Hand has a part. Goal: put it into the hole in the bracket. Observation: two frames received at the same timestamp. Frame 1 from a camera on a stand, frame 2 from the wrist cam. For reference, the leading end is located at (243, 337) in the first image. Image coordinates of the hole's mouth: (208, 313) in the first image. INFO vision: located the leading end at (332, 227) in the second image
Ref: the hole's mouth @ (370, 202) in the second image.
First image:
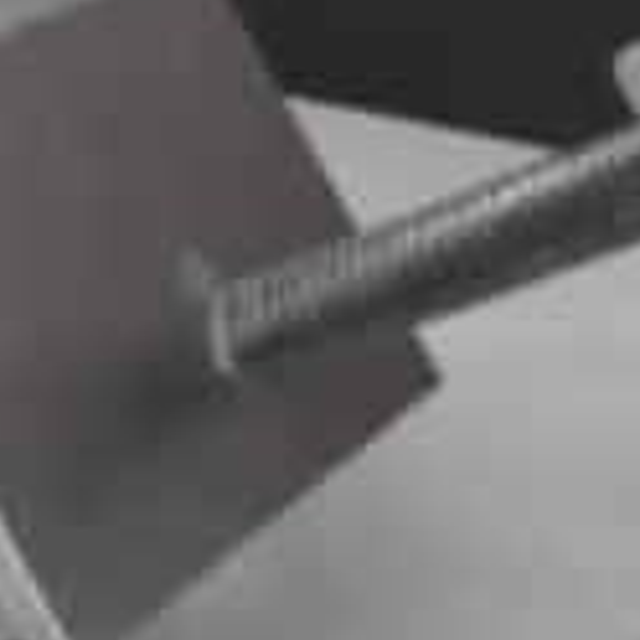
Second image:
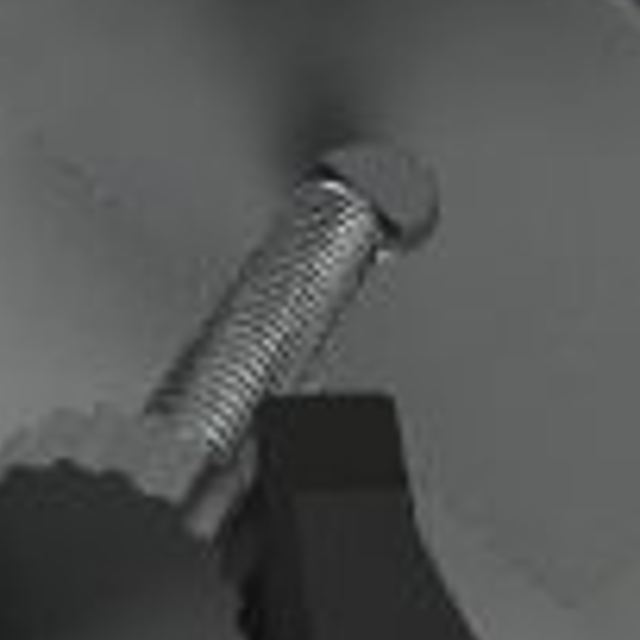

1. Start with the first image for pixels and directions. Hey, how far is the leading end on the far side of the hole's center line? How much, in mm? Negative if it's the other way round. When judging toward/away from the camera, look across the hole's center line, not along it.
-1
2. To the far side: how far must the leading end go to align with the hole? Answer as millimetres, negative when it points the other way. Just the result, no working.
1
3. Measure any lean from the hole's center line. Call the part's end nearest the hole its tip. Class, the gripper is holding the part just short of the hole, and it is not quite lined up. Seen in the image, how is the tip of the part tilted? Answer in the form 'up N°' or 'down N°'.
up 4°
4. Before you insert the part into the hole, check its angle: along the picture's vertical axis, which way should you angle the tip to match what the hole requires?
Down
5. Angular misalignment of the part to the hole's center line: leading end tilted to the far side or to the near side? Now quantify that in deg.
12 degrees to the far side
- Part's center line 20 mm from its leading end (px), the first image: (477, 246)
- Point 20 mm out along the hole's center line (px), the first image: (452, 190)
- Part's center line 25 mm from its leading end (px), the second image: (228, 390)
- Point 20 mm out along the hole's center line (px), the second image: (351, 361)
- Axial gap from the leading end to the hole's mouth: 2 mm
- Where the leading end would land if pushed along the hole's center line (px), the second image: (334, 214)
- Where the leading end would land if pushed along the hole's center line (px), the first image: (221, 348)
